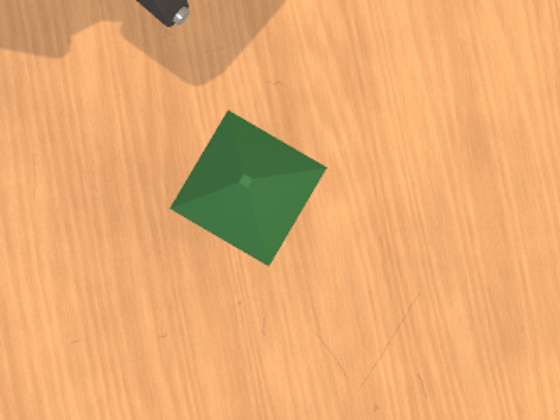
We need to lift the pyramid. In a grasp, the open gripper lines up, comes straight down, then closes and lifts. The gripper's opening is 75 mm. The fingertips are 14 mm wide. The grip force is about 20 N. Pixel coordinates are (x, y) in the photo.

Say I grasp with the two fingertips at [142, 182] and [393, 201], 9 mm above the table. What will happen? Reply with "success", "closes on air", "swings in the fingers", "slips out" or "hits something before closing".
slips out
